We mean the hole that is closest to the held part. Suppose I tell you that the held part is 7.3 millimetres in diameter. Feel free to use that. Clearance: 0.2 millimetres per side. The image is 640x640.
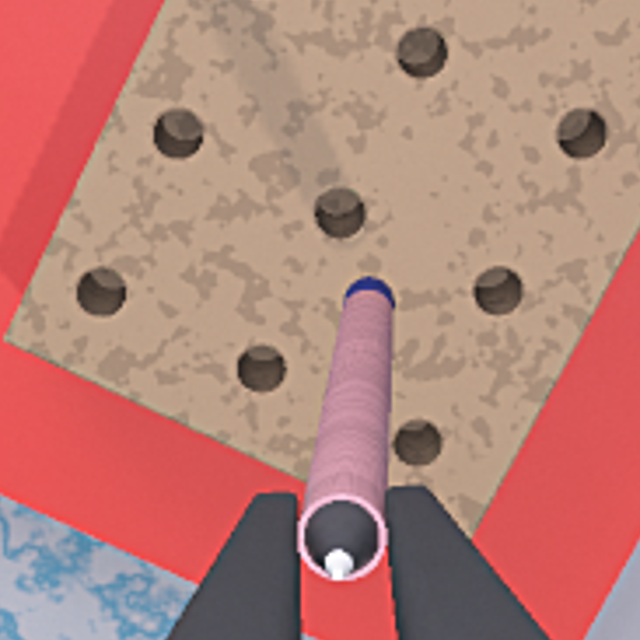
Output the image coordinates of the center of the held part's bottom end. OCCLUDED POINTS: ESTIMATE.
[369, 300]
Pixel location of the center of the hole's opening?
[340, 214]
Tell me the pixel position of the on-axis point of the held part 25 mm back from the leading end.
[366, 329]
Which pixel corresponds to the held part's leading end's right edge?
[387, 300]
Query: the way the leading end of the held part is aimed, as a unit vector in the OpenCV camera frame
[0.02, -0.16, 0.99]
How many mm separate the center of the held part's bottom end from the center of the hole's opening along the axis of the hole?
Hard to tell when looking along the axis: about 0 to 31 mm. A side view would help.
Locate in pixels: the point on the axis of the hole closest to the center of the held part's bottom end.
[343, 243]
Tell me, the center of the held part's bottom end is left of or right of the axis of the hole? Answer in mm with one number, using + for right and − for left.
4
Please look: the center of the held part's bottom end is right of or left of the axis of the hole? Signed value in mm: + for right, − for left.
4
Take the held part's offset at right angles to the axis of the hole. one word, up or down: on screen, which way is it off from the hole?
down
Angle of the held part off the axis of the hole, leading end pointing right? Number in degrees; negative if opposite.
3
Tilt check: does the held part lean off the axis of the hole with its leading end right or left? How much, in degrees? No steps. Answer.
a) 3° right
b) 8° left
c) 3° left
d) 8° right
a
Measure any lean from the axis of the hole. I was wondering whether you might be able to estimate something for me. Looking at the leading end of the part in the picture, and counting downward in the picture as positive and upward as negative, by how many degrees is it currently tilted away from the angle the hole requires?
+4°
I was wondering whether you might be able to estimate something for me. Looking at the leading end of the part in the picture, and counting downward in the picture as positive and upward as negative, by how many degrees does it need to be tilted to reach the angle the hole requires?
-4°
